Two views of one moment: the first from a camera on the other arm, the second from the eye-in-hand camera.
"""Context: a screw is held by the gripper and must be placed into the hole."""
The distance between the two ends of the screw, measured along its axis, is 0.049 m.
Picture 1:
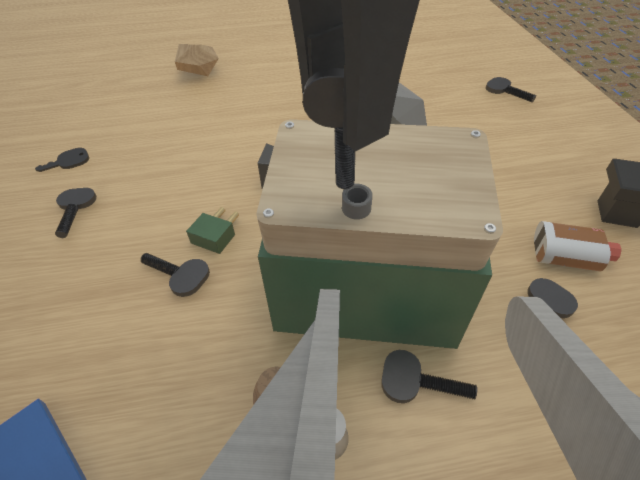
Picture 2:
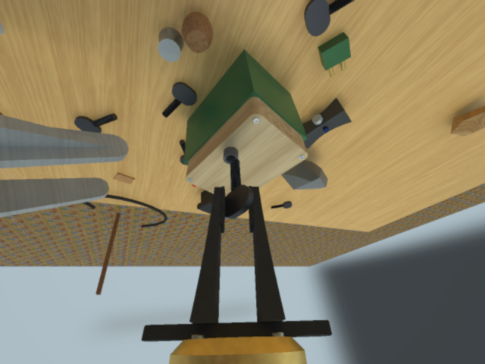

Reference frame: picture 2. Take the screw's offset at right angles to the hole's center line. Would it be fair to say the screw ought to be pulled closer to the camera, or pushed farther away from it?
pushed
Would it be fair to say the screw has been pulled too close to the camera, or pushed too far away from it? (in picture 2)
pulled
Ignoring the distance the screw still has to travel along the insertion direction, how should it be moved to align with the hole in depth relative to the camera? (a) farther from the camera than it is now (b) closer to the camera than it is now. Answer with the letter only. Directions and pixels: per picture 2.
a
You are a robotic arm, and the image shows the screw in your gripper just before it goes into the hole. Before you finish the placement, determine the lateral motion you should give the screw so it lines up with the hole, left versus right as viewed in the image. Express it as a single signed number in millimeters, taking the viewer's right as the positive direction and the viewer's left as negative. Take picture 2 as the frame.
-3.4 mm
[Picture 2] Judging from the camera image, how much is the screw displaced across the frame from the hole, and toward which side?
3.4 mm toward the right
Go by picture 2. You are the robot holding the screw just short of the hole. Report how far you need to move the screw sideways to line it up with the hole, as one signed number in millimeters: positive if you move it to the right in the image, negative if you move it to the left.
-3.4 mm
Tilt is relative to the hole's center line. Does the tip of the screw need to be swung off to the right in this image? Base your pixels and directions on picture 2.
Yes.
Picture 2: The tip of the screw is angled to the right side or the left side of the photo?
It is angled to the left side.
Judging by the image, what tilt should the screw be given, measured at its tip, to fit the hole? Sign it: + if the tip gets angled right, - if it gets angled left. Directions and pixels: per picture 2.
2°
